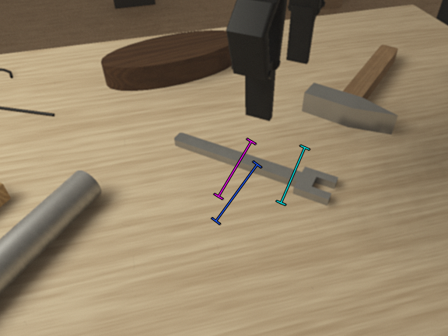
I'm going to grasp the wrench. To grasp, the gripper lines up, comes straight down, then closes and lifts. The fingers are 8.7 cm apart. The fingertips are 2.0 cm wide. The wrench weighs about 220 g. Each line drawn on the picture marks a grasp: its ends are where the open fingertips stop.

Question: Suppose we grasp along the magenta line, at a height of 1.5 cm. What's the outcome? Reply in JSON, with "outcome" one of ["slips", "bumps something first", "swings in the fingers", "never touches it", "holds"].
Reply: {"outcome": "never touches it"}
